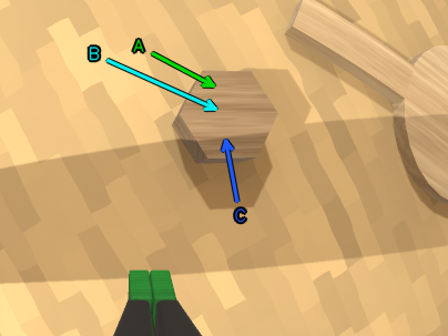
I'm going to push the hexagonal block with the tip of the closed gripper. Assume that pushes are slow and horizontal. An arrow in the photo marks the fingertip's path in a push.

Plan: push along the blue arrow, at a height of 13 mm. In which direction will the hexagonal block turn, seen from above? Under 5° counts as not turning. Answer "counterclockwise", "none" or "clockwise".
none

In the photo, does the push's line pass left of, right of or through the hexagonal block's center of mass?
Through it

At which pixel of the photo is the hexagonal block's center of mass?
(222, 119)

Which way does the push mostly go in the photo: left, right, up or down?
up

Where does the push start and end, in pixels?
From (237, 200) to (225, 141)
